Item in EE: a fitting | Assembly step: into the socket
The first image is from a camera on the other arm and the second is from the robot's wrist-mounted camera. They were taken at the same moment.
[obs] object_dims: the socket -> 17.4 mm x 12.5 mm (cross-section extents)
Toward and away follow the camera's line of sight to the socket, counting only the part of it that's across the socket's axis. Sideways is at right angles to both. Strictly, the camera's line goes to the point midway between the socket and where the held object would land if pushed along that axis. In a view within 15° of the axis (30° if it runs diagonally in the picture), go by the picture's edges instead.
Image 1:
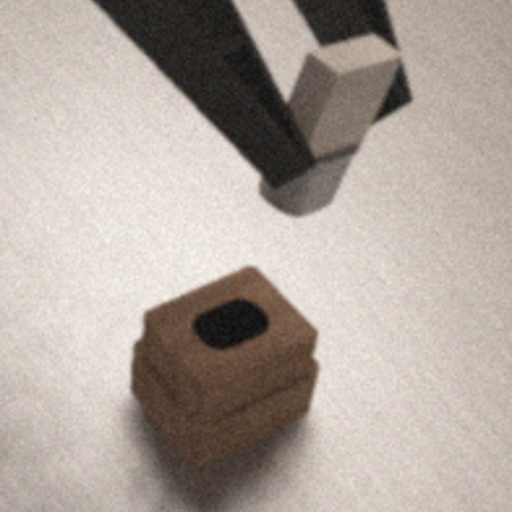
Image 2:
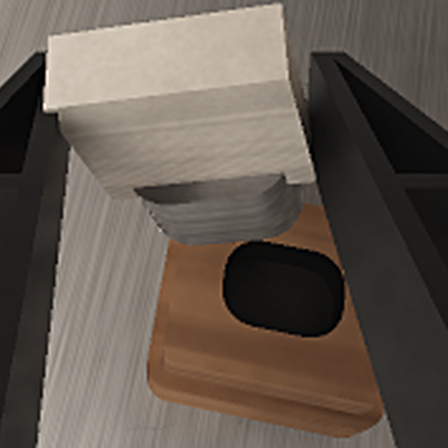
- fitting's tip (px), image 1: [294, 196]
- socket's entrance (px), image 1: [230, 323]
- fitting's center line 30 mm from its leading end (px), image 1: [353, 61]
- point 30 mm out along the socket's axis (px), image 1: [246, 219]
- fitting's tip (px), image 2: [228, 193]
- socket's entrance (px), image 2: [283, 287]
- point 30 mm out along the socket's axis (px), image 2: [319, 226]
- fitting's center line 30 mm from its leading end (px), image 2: [166, 64]
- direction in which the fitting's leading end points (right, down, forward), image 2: [0.27, 0.55, 0.79]
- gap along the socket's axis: 32.1 mm
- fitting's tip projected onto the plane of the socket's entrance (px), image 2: [209, 265]
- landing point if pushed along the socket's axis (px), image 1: [273, 308]
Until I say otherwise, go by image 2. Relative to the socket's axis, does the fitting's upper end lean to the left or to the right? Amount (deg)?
left, 16°
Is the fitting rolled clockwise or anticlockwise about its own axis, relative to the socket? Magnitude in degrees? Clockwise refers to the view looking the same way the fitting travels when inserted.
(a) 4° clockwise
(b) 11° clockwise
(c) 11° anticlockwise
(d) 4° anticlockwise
c
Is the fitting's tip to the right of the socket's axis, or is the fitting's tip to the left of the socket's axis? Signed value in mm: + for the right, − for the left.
-10.9
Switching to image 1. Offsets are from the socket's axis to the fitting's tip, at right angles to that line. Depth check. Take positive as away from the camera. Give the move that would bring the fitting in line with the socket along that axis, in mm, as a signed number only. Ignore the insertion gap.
-6.7
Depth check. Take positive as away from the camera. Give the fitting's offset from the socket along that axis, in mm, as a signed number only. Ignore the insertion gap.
+6.7
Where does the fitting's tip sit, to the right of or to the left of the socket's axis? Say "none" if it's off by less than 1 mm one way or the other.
right
